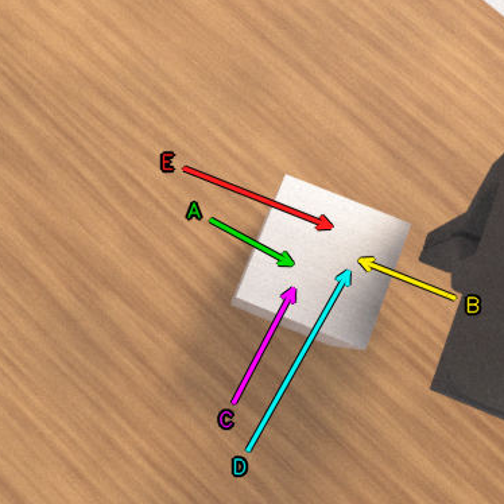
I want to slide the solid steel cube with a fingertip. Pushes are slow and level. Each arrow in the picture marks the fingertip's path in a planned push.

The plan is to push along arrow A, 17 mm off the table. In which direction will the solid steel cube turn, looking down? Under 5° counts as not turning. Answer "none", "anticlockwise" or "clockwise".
none
